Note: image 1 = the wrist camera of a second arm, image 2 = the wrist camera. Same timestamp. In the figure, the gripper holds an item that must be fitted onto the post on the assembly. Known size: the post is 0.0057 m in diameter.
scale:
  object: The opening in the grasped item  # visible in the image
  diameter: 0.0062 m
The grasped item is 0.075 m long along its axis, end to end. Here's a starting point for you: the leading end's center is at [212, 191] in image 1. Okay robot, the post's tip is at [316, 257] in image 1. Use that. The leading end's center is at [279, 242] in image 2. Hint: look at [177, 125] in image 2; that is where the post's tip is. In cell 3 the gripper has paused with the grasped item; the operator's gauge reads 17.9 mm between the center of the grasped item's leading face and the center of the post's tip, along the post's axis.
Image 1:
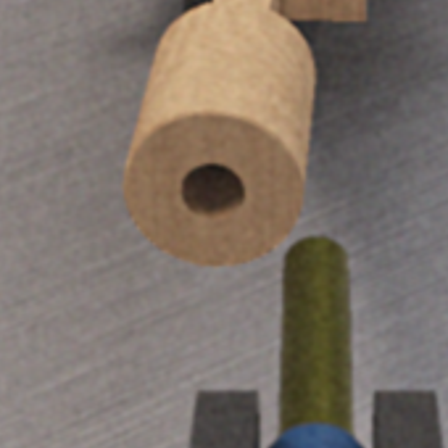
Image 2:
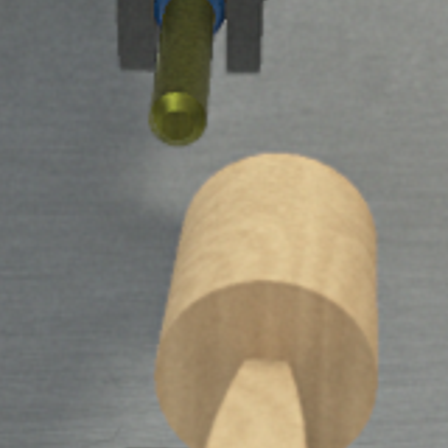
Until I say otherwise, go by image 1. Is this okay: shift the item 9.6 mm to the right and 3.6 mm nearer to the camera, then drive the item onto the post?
No. Tilt the item's back end 2 degrees to the left and 2 degrees further from the camera, pivoting on its leading end. Then make that move, and push it straight on.
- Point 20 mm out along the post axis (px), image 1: [316, 153]
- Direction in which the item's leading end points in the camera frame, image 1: [-0.04, 0.47, -0.88]
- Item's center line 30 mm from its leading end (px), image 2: [262, 413]
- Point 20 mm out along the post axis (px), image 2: [166, 220]
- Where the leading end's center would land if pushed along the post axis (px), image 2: [279, 156]
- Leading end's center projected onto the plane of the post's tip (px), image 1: [202, 287]
